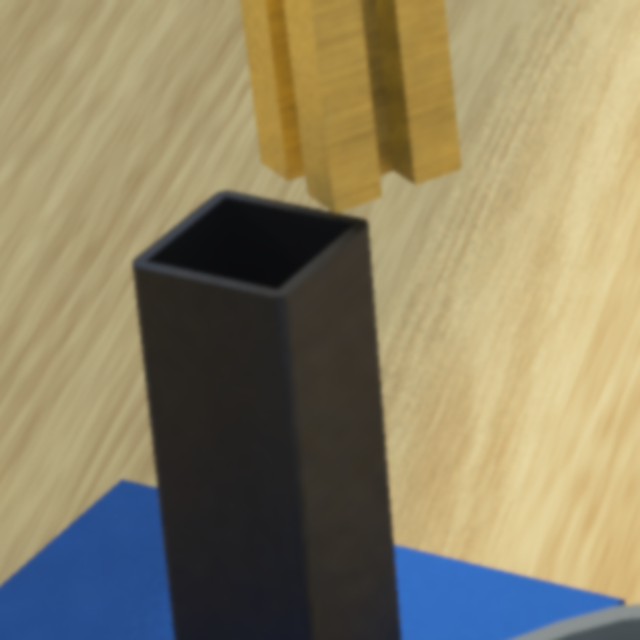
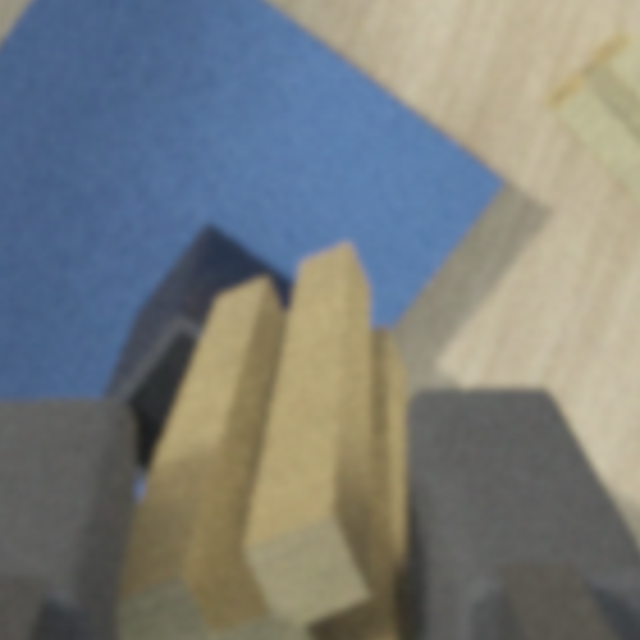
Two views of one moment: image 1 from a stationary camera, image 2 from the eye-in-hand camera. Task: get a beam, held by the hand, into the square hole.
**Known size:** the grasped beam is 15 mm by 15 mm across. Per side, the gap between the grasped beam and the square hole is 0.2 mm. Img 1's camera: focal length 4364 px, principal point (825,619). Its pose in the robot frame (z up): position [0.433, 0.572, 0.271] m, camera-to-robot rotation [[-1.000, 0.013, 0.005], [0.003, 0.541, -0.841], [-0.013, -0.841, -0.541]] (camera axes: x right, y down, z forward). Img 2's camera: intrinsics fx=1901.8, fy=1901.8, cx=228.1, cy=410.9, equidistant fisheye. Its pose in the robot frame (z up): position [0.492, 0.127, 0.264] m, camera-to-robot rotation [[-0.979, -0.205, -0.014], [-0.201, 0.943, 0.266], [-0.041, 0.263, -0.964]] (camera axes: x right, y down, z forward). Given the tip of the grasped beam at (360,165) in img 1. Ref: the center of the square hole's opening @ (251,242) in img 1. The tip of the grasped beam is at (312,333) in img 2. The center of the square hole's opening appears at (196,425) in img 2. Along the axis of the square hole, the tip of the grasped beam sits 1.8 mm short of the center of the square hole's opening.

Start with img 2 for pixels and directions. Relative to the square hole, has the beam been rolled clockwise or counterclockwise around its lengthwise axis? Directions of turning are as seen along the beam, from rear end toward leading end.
clockwise
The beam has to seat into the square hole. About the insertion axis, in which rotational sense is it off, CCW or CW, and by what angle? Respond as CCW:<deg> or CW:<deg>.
CW:29
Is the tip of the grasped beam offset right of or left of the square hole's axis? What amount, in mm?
right, 12 mm
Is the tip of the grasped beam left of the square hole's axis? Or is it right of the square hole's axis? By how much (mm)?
right, 12 mm
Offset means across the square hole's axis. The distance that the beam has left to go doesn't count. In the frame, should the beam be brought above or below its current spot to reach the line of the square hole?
Below
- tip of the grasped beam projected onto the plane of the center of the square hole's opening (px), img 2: (312,329)
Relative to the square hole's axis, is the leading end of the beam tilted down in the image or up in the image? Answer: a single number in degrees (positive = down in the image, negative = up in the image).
0
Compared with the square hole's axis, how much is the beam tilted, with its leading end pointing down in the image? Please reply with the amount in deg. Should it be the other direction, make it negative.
0
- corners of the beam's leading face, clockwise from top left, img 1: (260,162), (385,119), (461,169), (335,213)
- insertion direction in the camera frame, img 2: [0.04, -0.26, 0.96]
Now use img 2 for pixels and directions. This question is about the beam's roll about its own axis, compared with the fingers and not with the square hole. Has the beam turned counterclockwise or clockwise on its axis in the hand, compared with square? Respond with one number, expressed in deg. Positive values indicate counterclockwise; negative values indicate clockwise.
22
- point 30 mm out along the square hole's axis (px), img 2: (177,512)
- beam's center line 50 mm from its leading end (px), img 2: (293,468)
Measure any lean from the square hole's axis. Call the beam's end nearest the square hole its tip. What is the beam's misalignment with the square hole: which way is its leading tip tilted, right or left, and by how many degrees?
Right, 2 degrees
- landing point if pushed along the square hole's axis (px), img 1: (362,181)
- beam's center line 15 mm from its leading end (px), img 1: (345,32)
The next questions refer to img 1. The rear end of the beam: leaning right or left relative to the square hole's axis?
left
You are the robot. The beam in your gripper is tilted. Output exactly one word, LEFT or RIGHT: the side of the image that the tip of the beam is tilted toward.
RIGHT
